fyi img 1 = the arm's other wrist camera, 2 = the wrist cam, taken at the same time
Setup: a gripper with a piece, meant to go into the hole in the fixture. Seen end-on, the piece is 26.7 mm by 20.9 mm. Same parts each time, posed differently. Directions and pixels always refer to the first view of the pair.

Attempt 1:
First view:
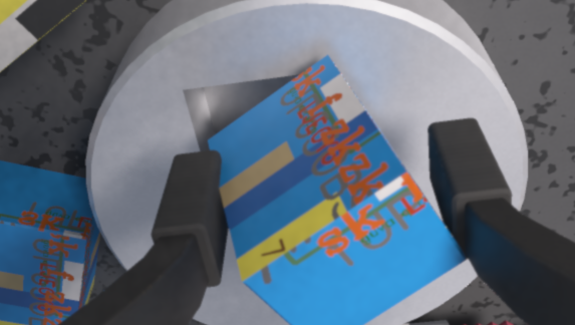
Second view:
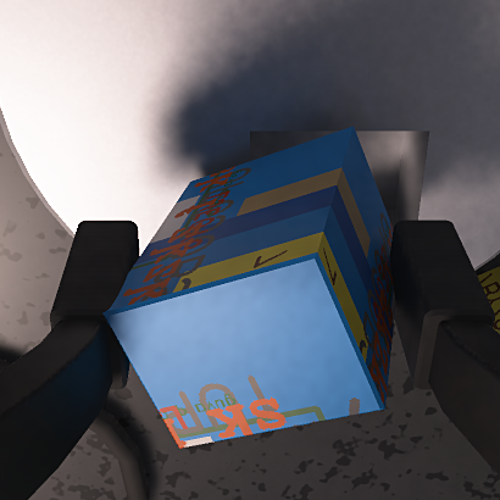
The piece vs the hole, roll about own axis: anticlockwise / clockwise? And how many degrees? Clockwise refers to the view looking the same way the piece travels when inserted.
Anticlockwise, 25°

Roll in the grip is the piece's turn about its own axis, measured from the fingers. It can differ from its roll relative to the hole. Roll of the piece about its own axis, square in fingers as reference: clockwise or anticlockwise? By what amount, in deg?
Anticlockwise, 25°

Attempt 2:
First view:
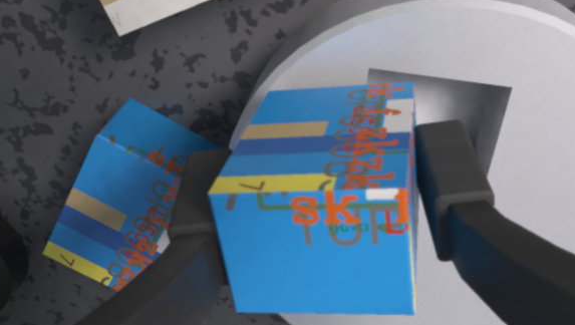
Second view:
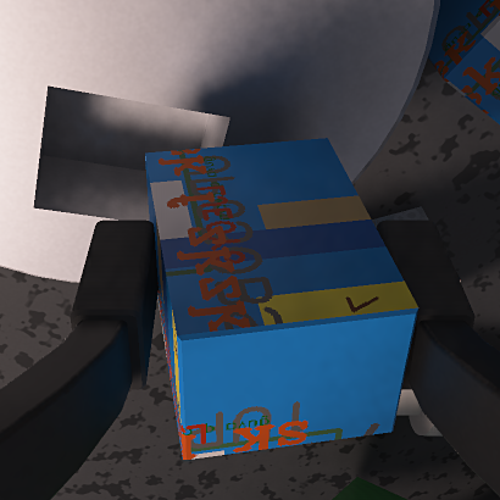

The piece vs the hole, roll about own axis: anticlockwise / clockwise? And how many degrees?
Anticlockwise, 14°

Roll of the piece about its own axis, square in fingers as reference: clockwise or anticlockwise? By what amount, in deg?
0°

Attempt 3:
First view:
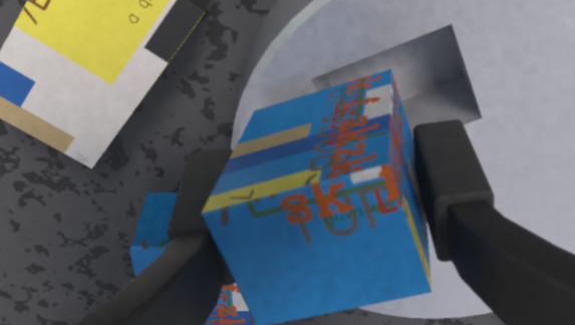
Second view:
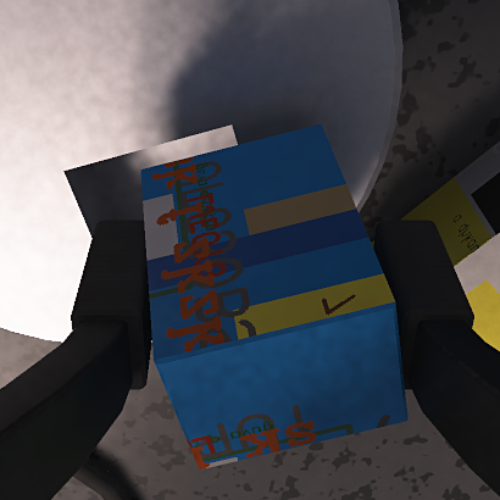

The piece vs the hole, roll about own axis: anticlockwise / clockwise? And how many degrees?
Clockwise, 3°

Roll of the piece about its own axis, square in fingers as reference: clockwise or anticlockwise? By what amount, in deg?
Anticlockwise, 12°
